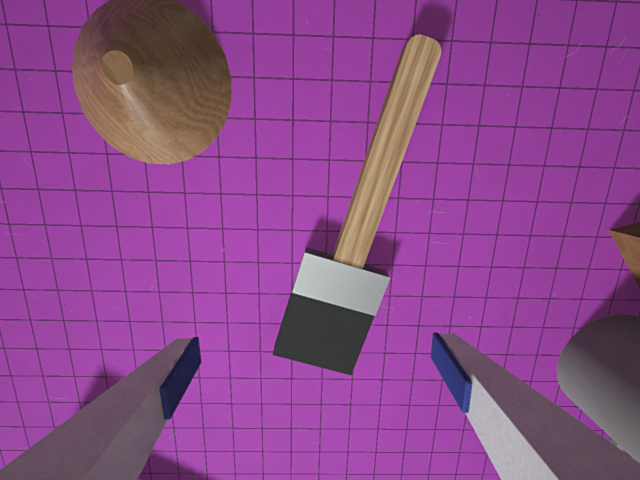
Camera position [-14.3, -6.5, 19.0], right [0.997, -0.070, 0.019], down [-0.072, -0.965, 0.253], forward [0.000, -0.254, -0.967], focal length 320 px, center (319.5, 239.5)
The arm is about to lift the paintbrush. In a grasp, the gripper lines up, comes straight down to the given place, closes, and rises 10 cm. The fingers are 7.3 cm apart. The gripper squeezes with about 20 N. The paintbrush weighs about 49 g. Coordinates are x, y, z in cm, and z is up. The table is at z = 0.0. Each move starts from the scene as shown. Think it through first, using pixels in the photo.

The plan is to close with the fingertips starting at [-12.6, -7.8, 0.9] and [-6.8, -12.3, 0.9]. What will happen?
Open fingertips: [345, 179] and [446, 249]
Their height above the table: 0.9 cm
Way in: clear.
The fingers overlap it by 0.3 cm from their tips.
Width at the pads: 1.8 cm
Once gripped, the pads press on it head-on.
Weight: about 49 g
Center of mass: [348, 257], 3.9 cm horizontally from the middle of where it's gripped
The pads can hold that.
Answer: It's held firmly, and lifts cleanly.

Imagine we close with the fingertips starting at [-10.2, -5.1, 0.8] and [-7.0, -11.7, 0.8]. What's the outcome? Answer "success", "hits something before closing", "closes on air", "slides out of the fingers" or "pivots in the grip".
Open fingertips: [386, 124] and [442, 237]
Their height above the table: 0.8 cm
Way in: a finger hits the paintbrush at [380, 127].
Answer: hits something before closing

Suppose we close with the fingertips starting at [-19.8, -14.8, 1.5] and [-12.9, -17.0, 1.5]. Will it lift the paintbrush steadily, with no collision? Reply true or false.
Open fingertips: [230, 307] and [349, 331]
Their height above the table: 1.5 cm
Way in: clear.
Between the pads: nothing. They close 0.3 cm short of it.
Answer: false

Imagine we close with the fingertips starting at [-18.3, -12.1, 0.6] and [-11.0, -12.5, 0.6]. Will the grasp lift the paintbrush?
Open fingertips: [254, 257] and [375, 255]
Their height above the table: 0.6 cm
Way in: clear.
The fingers overlap it by 0.7 cm from their tips.
Width at the pads: 3.8 cm
Once gripped, the pads press on it about 15° from head-on.
Weight: about 49 g
Center of mass: [348, 257], 0.9 cm horizontally from the middle of where it's gripped
The pads can hold that.
Answer: Yes

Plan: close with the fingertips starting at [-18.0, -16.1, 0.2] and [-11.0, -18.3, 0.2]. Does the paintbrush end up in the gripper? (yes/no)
Open fingertips: [267, 314] and [376, 337]
Their height above the table: 0.2 cm
Way in: clear.
The fingers overlap it by 1.0 cm from their tips.
Width at the pads: 5.3 cm
Once gripped, the pads press on it head-on.
Weight: about 49 g
Center of mass: [348, 257], 5.0 cm horizontally from the middle of where it's gripped
The pads can hold that.
Answer: yes

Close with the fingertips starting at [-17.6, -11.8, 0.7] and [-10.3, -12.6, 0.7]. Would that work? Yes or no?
Open fingertips: [264, 252] and [386, 256]
Their height above the table: 0.7 cm
Way in: clear.
The fingers overlap it by 0.6 cm from their tips.
Width at the pads: 3.8 cm
Once gripped, the pads press on it about 15° from head-on.
Weight: about 49 g
Center of mass: [348, 257], 0.8 cm horizontally from the middle of where it's gripped
The pads can hold that.
Answer: Yes

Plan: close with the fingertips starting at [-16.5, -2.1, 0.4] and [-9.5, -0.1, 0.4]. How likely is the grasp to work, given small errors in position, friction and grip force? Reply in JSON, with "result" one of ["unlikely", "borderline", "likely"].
Open fingertips: [265, 73] and [398, 19]
Their height above the table: 0.4 cm
Way in: clear.
Between the pads: nothing. They close 0.8 cm to the side of it.
Answer: {"result": "unlikely"}

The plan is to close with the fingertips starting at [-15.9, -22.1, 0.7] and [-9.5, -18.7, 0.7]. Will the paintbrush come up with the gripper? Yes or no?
Open fingertips: [306, 396] and [401, 345]
Their height above the table: 0.7 cm
Way in: clear.
The fingers overlap it by 0.5 cm from their tips.
They meet a corner or a slope.
That's too steep for friction to hold.
Answer: No
